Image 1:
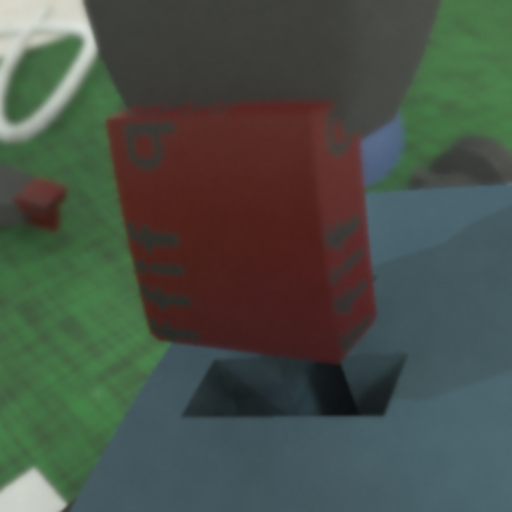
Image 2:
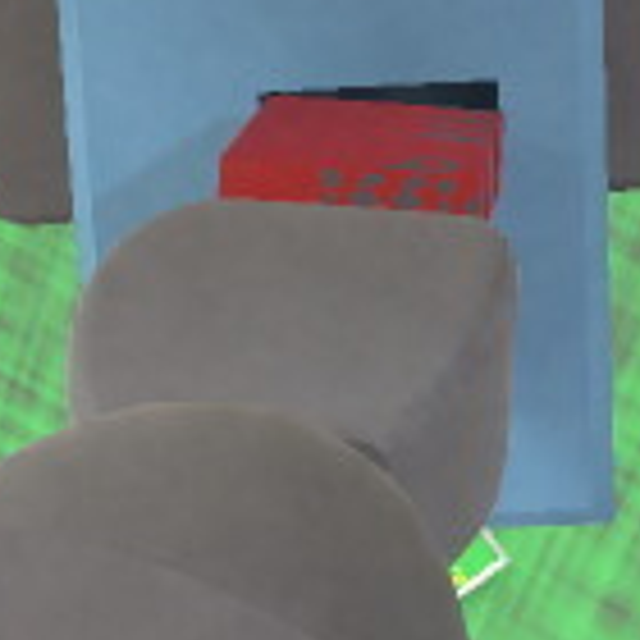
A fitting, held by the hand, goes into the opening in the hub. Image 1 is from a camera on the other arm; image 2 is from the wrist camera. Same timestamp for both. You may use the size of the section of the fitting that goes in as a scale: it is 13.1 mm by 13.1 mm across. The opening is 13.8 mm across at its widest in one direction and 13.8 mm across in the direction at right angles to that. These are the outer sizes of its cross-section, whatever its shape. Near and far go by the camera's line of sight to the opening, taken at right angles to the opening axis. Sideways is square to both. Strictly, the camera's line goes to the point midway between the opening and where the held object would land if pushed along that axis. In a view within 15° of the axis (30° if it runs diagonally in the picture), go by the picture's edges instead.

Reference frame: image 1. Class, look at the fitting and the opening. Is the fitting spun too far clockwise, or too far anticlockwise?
clockwise
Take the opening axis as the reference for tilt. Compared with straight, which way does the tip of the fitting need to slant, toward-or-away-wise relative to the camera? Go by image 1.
Away from the camera
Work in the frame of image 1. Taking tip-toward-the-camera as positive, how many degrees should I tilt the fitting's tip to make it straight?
-5 degrees
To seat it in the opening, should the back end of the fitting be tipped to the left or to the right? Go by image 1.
left
